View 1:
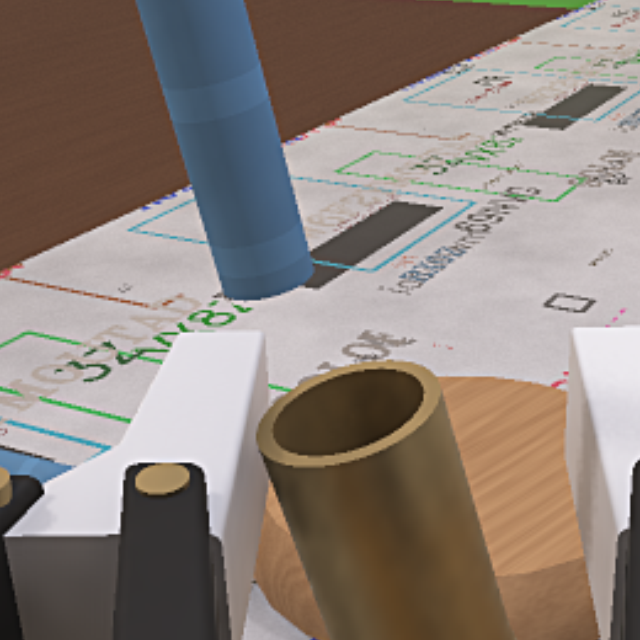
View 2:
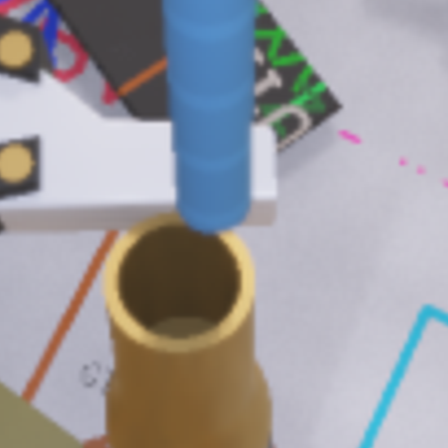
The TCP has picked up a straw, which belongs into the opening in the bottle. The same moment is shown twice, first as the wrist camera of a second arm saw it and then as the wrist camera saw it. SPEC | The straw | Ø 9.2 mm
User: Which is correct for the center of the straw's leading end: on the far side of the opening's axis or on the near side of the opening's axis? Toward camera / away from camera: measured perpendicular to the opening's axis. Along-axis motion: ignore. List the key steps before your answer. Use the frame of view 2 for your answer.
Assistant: View 2: tip at (213, 198), opening at (179, 280)
View 1: tip at (268, 279), opening at (348, 410)
Let g be the gap along the axis, d the offset away from view 2's camera, and s the offset to the right in view 2
s ≈ 4.7 mm
In view 2 it looks 9.5 mm out along the axis: 0.41 g + 0.91 d - 0.02 s = 9.5
In view 1 it looks 14.7 mm out along the axis: 0.88 g + 0.09 d + 0.47 s = 14.7
Solving: g = 13.7 mm, d = 4.3 mm
Final answer: far side
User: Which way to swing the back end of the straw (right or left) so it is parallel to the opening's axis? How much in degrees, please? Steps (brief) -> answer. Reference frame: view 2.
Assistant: Tip at (213, 198)
30 mm back along its center line: (211, 86)
If it were straight, that would be at (209, 73)
The difference has a component of 0.9 px right
At about 9.33 px/mm, that's 0.9 / 9.33 = 0.1 mm
Its back end leans asin(0.1 / 30) = 0° that way
Final answer: 0°
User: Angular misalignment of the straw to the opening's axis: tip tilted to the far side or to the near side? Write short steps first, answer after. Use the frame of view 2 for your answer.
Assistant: If it were straight, the straw would be seen about 26° from end-on
It's seen about 23° from end-on
Its back end leans 26 - 23 = 3° to the near side, so its tip points to the far side
Final answer: far side
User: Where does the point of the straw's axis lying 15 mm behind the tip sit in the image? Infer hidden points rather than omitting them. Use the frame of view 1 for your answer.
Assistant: (228, 135)
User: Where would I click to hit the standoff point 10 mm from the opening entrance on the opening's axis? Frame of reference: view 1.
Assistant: (319, 323)
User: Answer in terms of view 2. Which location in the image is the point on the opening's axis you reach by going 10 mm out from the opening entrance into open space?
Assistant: (176, 246)
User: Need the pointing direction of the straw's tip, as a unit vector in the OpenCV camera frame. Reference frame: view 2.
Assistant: [0.03, 0.53, 0.85]
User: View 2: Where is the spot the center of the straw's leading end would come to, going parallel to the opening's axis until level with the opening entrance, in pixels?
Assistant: (215, 246)
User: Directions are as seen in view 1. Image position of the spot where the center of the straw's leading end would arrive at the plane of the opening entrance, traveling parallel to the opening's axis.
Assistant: (309, 396)
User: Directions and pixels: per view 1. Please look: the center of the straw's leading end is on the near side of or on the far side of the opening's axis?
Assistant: far side
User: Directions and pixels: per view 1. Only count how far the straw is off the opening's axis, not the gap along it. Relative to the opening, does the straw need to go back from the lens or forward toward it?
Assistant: Forward toward the lens, 5.5 mm.
